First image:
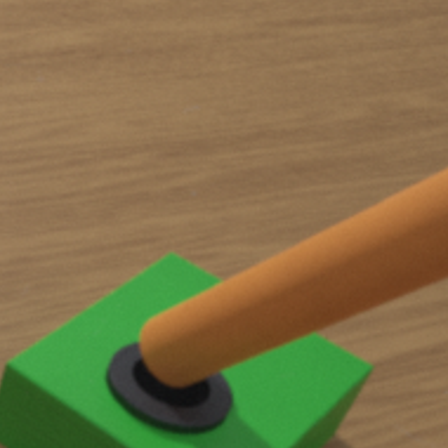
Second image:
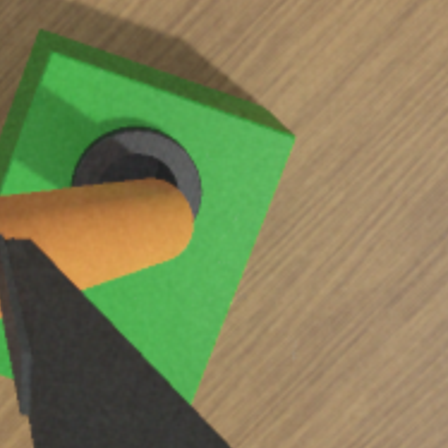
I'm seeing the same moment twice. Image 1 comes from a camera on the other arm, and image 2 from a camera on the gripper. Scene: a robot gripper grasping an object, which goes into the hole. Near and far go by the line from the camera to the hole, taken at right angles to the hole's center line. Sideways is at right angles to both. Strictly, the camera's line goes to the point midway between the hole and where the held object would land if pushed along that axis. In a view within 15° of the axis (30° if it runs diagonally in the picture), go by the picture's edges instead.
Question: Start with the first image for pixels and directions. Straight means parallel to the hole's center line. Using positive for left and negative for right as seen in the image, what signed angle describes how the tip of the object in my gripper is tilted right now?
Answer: 28°
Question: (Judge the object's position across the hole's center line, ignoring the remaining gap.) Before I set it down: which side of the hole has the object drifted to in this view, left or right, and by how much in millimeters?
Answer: Left, 3 millimeters
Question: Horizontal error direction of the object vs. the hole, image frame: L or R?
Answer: L
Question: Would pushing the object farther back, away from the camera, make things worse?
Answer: Yes
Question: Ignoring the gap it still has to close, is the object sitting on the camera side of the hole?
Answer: No
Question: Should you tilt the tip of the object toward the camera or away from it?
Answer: toward
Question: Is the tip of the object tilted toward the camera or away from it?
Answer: away
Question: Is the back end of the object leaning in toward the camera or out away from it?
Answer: toward
